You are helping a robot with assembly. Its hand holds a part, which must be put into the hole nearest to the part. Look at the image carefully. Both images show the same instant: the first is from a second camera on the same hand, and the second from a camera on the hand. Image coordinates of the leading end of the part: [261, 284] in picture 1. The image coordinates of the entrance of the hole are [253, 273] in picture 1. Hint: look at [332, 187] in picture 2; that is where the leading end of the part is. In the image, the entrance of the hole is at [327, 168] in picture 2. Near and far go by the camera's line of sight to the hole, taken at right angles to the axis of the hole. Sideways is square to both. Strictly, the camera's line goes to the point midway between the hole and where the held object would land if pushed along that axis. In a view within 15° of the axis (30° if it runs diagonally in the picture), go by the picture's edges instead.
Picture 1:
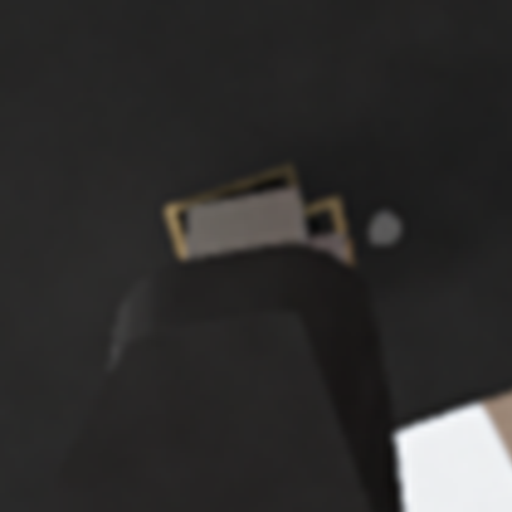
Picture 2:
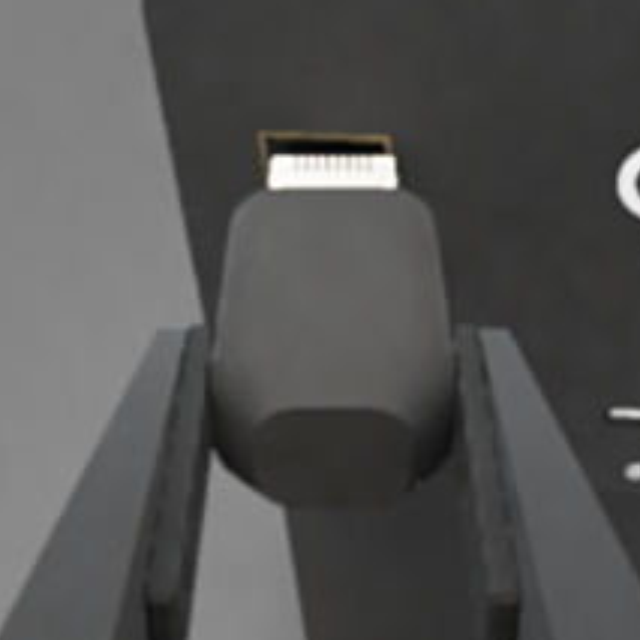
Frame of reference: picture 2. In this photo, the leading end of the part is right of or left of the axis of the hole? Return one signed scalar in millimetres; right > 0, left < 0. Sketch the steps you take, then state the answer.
Tip at [332, 187], hole at [327, 168]
Gap along the axis ≈ 3.1 mm
Pushed straight in, it lands at [338, 168]
Its miss has a component of 10.9 px right
Scale that way ≈ 10.03 px/mm
Offset = 10.9 / 10.03 = 1.1 mm
Answer: 1.1
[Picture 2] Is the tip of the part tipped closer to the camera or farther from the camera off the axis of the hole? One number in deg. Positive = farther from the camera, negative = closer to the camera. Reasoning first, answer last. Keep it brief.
If it were straight, the part would be seen about 39° from end-on
It's seen about 24° from end-on
Its back end leans 39 - 24 = 15° closer to the camera, so its tip points farther from the camera
Answer: 15
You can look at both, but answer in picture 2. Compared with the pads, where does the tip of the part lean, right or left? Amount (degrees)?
0°
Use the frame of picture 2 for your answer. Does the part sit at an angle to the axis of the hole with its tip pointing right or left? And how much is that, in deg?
7° left
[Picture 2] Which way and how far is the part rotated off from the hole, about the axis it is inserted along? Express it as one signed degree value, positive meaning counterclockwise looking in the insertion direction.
-4°
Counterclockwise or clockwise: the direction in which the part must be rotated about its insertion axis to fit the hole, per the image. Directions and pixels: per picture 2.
counterclockwise
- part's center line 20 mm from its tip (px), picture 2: [332, 283]
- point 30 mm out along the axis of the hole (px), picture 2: [262, 379]
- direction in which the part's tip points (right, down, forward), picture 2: [0.00, -0.55, 0.83]
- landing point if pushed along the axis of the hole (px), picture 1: [248, 258]
